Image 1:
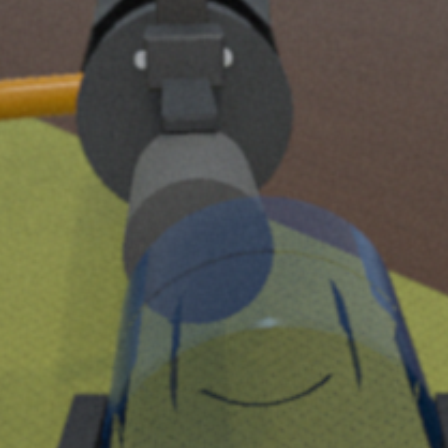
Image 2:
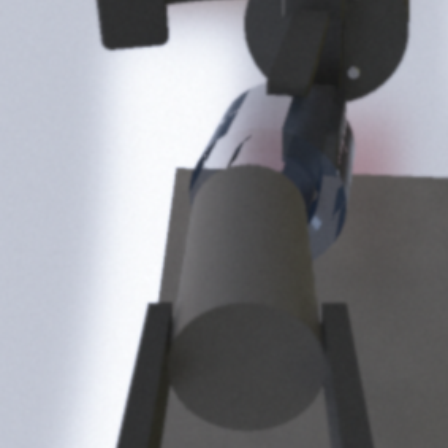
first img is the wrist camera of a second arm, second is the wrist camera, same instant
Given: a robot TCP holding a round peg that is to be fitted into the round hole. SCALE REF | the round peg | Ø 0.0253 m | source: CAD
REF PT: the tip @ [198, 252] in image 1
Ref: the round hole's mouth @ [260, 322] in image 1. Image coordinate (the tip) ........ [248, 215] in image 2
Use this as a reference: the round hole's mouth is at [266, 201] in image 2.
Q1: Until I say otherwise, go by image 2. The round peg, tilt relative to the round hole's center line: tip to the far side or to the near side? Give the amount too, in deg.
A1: 5.2° to the far side

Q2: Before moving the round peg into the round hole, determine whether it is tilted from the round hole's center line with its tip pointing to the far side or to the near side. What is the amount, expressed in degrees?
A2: 5.2° to the far side

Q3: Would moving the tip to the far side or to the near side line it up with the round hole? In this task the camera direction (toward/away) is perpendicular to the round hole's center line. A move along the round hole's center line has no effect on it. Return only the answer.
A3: Far side

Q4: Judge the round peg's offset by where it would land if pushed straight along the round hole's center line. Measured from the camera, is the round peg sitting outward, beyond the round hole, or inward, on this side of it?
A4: Inward

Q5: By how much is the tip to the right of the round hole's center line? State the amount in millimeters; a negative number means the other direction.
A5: -2.8

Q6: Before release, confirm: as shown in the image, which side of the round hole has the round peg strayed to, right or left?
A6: Left

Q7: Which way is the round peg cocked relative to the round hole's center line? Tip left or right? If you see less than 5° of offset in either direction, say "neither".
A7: Left

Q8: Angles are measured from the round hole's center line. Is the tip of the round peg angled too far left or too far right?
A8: Too far left
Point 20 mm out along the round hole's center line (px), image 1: [253, 257]
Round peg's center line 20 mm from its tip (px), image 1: [195, 220]
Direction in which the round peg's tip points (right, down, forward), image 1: [0.10, 0.17, -0.98]
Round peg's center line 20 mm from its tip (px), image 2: [248, 266]
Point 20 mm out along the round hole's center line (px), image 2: [251, 245]
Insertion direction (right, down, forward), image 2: [0.20, -0.39, 0.90]
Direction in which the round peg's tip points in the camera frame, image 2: [0.02, -0.36, 0.93]
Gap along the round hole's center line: 22.4 mm
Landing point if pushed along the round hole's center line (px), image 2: [266, 169]
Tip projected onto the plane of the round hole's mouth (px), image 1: [197, 323]

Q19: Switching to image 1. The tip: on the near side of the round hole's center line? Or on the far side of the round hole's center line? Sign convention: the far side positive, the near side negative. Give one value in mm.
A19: -0.2
